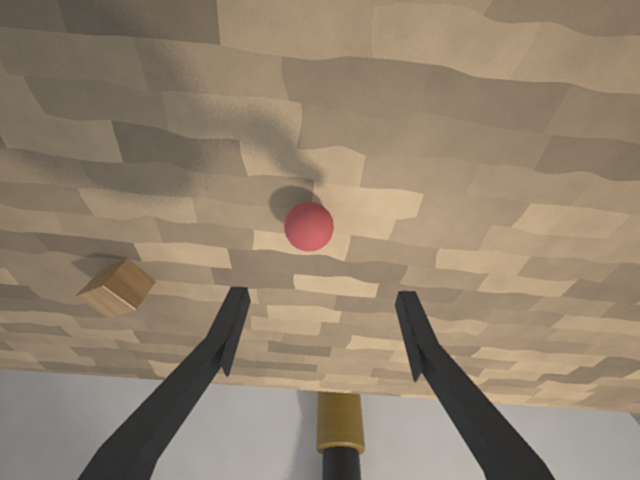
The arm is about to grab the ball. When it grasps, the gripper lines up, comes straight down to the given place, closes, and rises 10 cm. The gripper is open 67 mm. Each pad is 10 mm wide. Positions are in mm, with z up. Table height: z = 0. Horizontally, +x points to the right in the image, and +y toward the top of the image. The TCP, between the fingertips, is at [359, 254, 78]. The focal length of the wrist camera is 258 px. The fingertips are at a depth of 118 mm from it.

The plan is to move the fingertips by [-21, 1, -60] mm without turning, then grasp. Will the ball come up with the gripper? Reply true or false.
true
